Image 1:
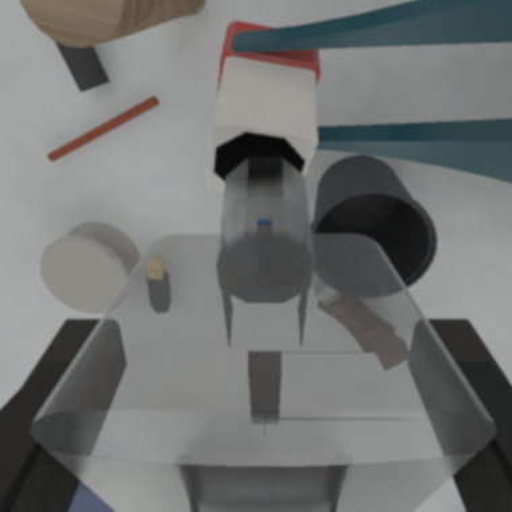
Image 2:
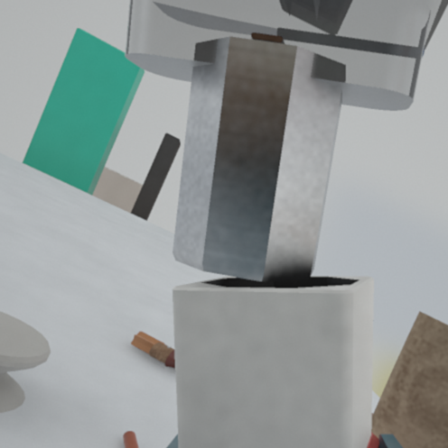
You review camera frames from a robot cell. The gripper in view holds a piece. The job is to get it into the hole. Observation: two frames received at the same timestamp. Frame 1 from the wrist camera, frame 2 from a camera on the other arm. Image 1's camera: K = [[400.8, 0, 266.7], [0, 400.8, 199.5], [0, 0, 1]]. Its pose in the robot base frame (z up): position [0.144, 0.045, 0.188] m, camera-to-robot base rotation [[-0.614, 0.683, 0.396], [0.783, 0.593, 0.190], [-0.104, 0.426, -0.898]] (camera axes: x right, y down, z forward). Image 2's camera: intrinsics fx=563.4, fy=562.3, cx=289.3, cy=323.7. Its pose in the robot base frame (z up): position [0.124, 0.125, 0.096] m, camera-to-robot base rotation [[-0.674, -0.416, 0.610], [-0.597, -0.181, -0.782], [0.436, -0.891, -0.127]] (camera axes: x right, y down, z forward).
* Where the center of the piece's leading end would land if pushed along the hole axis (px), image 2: (245, 282)

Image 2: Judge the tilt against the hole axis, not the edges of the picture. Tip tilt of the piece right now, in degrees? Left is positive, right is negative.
+9°
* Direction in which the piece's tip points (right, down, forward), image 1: [0.00, -0.67, 0.74]
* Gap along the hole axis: 2.1 mm

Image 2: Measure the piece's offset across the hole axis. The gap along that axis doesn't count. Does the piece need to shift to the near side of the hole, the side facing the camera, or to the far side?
far

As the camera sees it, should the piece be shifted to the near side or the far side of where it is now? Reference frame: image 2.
the far side
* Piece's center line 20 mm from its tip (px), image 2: (264, 133)
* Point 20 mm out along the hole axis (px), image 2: (280, 148)

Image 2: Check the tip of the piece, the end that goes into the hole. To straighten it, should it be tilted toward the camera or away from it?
Toward the camera
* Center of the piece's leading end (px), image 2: (245, 268)
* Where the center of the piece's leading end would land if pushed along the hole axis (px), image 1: (266, 180)
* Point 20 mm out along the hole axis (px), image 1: (252, 230)
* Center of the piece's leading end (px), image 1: (265, 186)
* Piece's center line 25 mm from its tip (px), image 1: (265, 258)
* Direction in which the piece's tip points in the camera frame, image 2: [-0.15, 0.96, 0.22]
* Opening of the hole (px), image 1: (258, 166)
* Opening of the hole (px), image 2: (281, 281)
